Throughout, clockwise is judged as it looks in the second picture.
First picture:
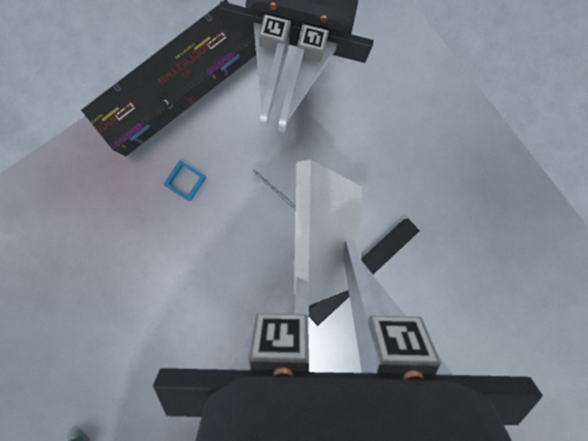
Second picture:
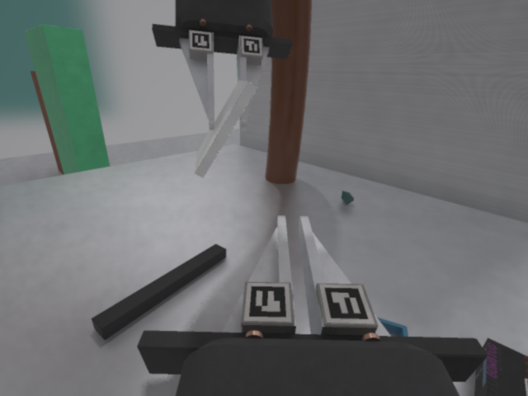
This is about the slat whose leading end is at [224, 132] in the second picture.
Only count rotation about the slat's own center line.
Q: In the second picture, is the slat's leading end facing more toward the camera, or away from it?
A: Toward
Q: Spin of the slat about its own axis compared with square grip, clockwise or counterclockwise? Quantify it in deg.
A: Clockwise, 29.9°
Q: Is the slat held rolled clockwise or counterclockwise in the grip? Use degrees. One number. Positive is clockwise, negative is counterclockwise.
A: 29.9
